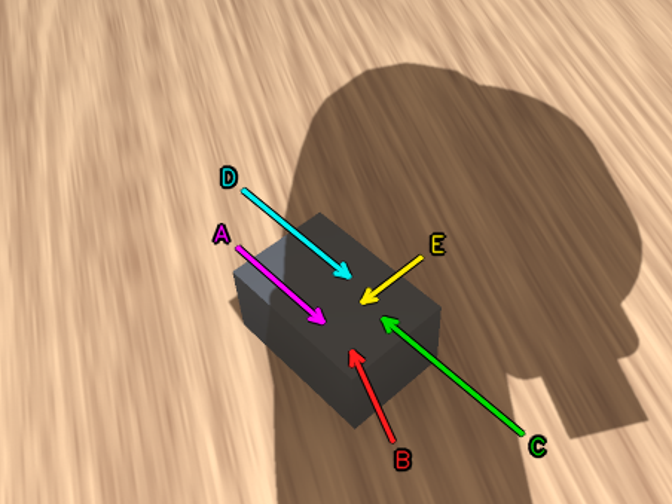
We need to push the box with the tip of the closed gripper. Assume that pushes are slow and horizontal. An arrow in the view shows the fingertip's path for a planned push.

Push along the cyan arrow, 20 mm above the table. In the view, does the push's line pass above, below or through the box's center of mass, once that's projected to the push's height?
Above it

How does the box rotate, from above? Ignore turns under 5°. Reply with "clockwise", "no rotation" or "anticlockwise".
clockwise
